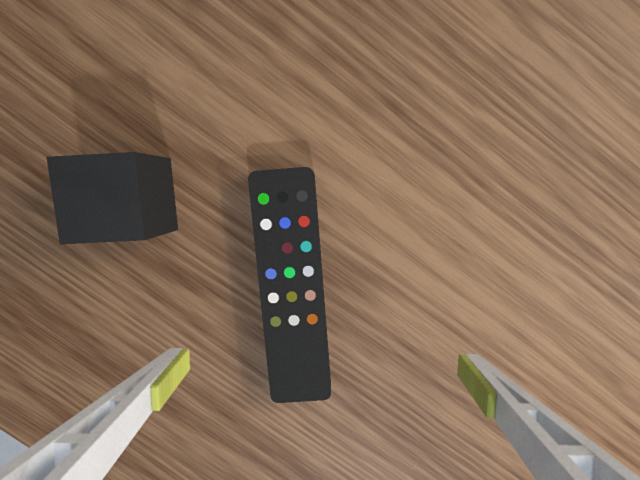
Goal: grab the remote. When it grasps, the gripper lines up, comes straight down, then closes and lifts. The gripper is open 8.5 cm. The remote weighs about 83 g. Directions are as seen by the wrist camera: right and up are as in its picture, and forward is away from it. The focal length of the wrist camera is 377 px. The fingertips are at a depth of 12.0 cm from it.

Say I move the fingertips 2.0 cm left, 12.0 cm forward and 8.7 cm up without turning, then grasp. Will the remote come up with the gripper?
No

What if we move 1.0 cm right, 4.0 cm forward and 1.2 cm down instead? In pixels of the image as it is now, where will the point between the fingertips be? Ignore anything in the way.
(346, 360)

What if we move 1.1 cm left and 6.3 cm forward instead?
(299, 319)
